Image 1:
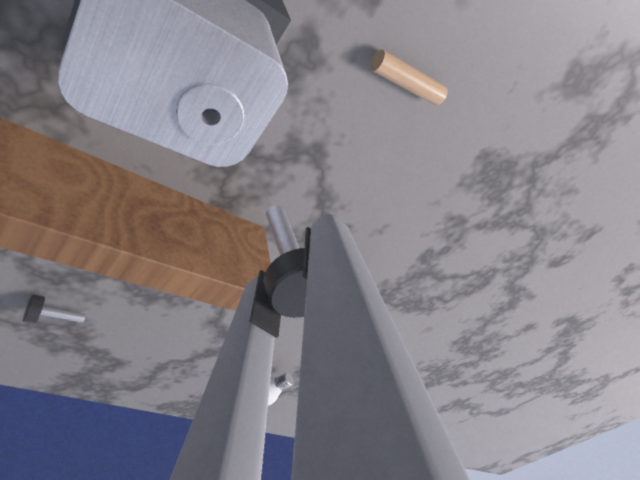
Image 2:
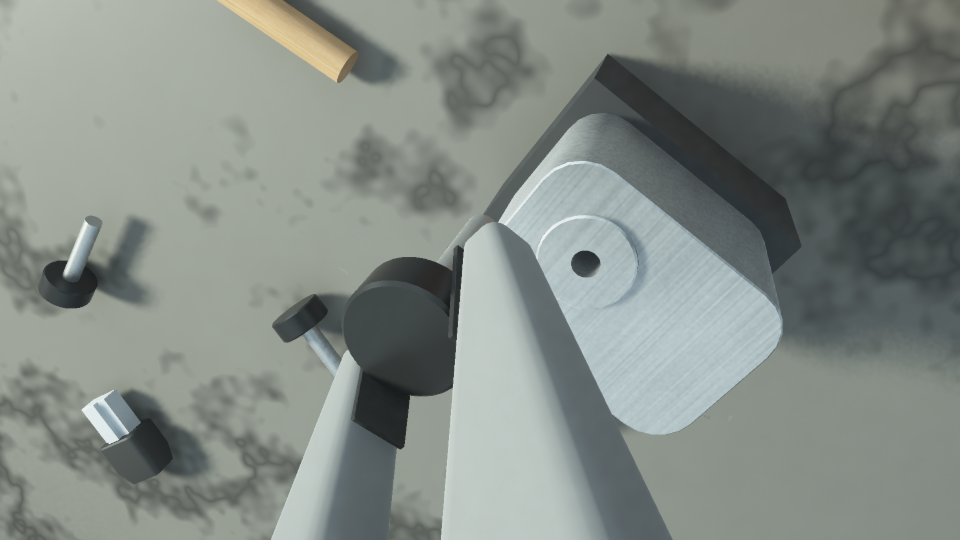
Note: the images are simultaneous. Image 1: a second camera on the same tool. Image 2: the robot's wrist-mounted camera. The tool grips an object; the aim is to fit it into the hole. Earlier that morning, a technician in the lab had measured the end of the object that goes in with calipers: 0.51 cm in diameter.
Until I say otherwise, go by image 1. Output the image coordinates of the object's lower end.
(275, 213)
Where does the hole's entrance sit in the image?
(211, 117)
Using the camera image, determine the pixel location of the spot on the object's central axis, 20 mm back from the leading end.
(293, 262)
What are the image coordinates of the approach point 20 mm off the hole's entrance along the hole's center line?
(214, 159)
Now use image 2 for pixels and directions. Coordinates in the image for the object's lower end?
(482, 230)
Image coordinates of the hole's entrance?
(585, 264)
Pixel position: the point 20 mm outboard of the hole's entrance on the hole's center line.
(571, 313)
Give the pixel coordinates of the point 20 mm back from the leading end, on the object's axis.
(434, 297)
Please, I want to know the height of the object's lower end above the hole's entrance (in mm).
26.2
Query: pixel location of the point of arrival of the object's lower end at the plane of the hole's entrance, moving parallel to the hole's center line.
(516, 177)
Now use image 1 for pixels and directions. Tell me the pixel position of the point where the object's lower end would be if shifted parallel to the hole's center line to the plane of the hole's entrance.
(263, 156)
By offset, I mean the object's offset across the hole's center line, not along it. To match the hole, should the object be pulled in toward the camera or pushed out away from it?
Pulled in
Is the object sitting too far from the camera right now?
Yes
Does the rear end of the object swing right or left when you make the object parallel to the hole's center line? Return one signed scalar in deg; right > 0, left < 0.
-5
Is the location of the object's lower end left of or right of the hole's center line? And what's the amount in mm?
13.3 mm right
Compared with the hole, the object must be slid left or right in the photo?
Left
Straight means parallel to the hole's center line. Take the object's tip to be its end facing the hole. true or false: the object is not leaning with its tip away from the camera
false
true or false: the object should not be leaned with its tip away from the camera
true
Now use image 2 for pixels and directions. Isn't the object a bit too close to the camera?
Yes
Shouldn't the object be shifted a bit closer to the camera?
No
